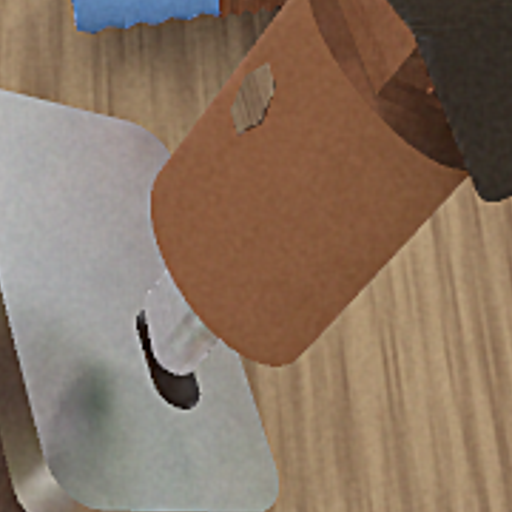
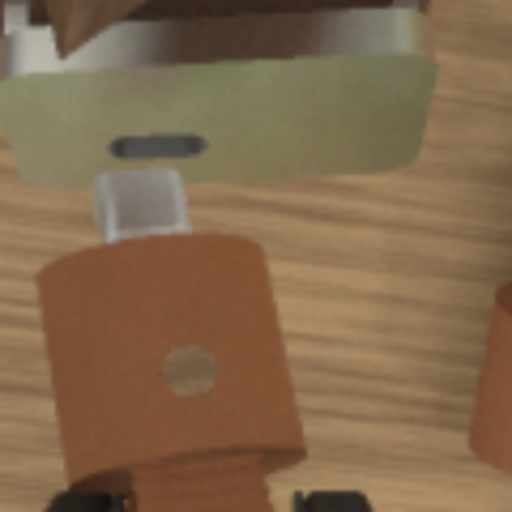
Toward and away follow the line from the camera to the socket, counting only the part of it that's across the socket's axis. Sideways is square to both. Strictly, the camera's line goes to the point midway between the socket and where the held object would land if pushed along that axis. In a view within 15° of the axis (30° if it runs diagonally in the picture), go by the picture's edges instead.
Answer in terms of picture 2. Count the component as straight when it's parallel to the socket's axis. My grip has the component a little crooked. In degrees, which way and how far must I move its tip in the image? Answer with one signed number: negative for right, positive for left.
-8.4°

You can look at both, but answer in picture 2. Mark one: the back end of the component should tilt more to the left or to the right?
left

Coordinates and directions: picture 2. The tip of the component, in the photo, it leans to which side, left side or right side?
left

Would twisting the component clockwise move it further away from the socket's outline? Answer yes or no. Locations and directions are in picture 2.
Yes

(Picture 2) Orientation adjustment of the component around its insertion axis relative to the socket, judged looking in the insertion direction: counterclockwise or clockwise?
counterclockwise

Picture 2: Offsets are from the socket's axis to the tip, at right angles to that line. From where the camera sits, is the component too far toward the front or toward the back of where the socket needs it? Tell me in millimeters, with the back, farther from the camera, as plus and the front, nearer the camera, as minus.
-6.7 mm

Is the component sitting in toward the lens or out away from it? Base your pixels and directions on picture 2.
in

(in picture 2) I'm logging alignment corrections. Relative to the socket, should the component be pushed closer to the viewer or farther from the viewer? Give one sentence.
It should be pushed farther from the viewer.

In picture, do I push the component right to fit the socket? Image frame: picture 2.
Yes

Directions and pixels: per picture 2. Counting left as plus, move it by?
-3.0 mm

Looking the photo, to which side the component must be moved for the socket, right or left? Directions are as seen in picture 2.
Right
